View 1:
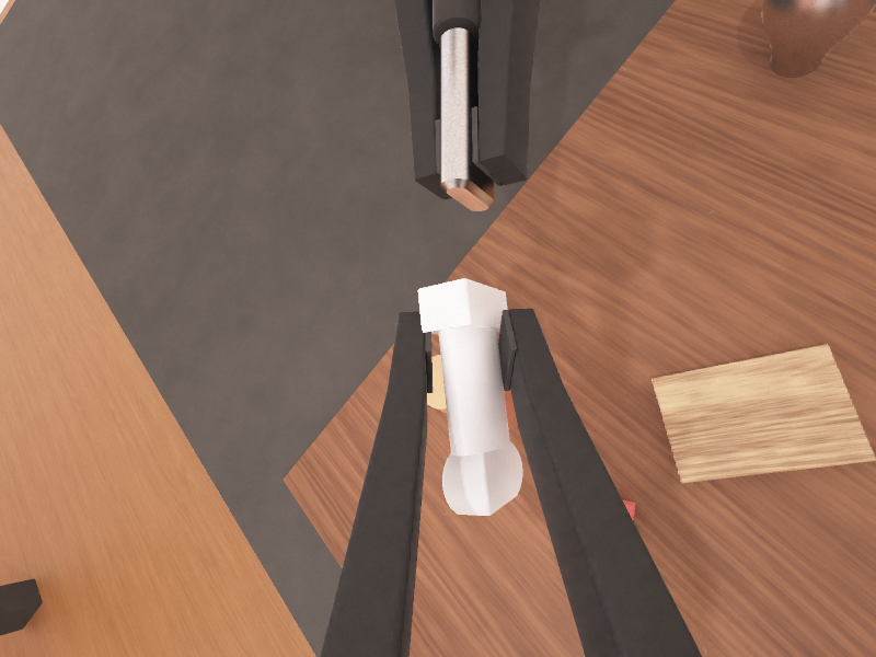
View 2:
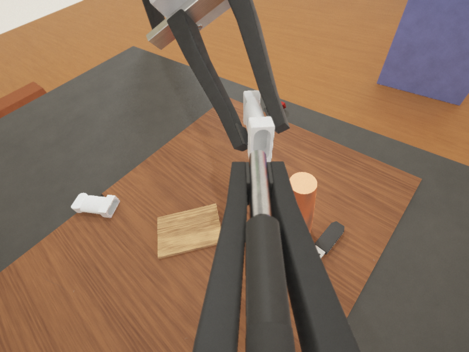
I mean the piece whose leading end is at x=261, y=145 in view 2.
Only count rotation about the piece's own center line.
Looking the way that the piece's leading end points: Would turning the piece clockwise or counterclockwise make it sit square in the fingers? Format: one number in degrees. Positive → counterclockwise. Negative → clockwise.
-31
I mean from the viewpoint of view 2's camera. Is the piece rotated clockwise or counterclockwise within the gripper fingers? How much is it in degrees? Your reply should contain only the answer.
31 degrees clockwise
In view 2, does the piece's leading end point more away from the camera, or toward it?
Toward
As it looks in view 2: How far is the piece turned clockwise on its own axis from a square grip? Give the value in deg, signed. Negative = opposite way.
+31
